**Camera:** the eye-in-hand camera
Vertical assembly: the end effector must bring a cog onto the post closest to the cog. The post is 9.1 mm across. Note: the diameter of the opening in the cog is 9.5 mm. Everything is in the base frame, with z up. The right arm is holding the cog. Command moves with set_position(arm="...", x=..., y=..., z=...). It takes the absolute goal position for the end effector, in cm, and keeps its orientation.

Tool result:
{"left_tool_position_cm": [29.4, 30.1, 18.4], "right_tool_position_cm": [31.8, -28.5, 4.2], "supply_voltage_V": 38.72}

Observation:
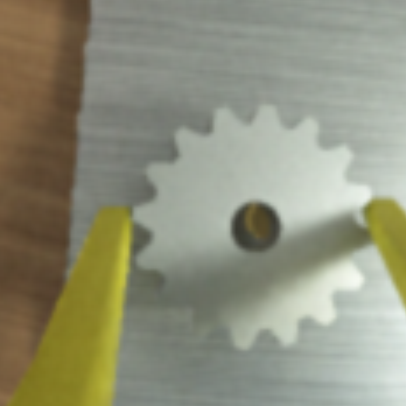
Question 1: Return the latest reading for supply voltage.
38.72 V
